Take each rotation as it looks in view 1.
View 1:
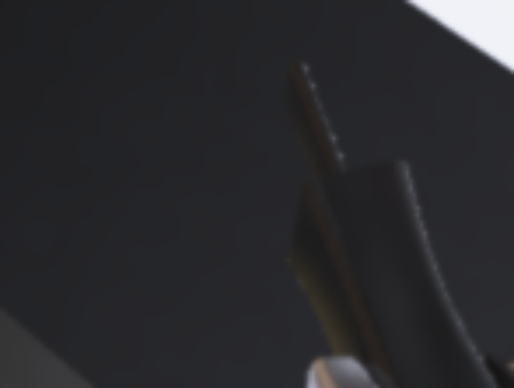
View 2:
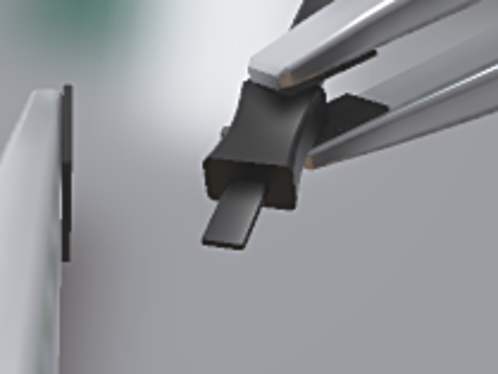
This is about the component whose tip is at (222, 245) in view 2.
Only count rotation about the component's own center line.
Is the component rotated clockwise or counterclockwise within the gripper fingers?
Counterclockwise
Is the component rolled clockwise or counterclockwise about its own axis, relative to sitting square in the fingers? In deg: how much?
Counterclockwise, 10°
